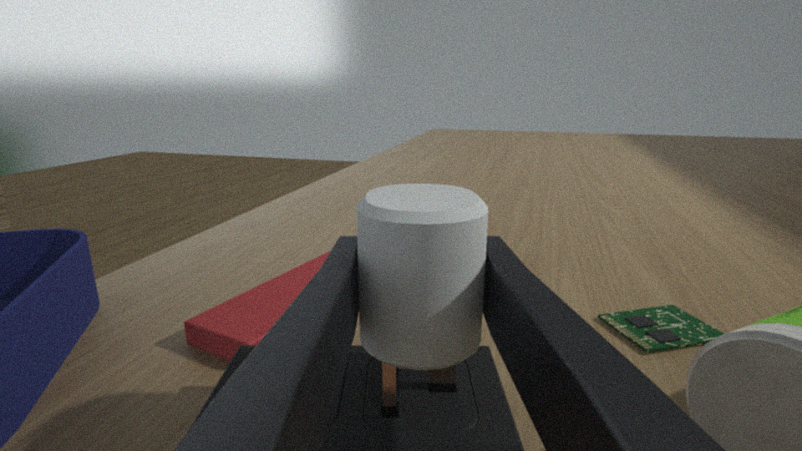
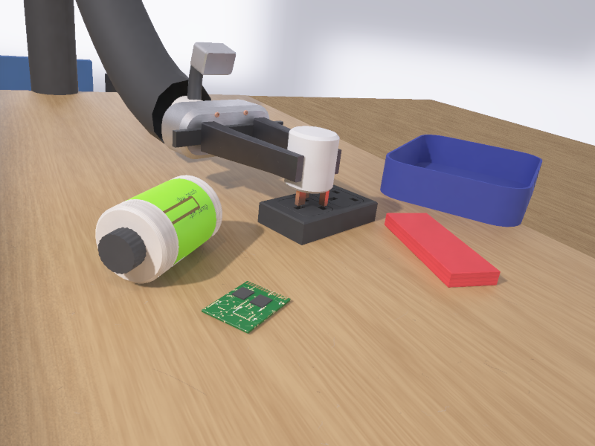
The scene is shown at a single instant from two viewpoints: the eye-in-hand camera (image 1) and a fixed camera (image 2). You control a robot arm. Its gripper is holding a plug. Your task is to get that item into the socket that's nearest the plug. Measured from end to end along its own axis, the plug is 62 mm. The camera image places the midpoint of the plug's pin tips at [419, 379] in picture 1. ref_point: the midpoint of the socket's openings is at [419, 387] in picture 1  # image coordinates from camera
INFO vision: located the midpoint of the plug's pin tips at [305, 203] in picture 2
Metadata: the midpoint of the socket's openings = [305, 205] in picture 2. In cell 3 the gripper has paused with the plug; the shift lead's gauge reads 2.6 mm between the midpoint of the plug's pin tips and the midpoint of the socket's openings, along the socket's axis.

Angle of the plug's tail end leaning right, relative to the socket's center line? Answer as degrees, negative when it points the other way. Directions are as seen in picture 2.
0.1
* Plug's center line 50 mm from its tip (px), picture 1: [421, 235]
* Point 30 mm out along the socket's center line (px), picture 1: [420, 304]
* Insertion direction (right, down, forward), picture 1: [0.00, 0.96, 0.28]
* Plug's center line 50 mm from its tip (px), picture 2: [312, 146]
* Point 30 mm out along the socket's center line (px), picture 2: [309, 172]
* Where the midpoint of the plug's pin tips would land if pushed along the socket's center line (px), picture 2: [305, 205]
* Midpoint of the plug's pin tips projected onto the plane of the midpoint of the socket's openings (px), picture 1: [418, 386]
